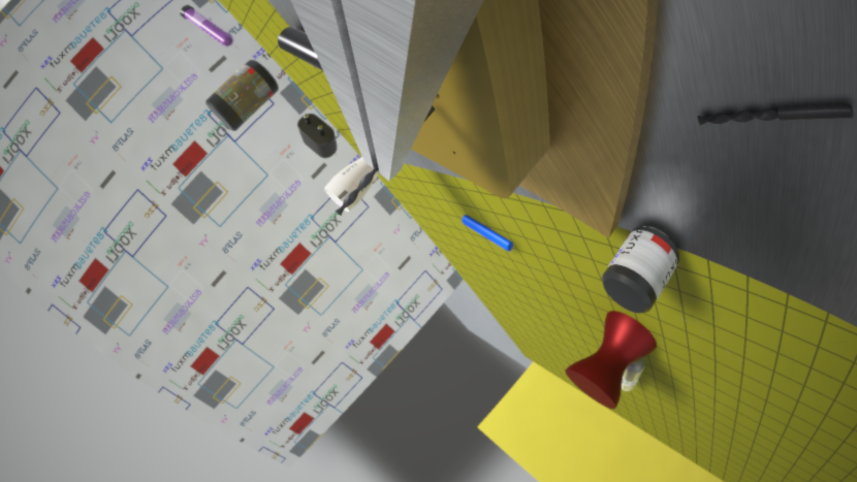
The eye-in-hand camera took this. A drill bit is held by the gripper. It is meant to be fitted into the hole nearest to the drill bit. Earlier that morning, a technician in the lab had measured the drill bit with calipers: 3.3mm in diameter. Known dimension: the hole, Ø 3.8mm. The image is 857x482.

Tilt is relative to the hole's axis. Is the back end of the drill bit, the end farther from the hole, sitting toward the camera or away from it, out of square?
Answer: Away from it

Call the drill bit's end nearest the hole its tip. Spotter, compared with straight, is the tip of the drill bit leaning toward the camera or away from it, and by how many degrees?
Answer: Toward the camera, 9.6°

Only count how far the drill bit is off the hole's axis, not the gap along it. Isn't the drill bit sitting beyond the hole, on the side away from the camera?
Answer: Yes

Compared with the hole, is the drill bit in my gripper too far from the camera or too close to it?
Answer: It's too far from the camera.
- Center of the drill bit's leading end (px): (431, 106)
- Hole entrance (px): (435, 95)
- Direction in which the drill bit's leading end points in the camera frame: [0.65, -0.76, -0.07]
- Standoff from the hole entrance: 1.5 mm
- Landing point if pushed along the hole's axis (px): (434, 104)
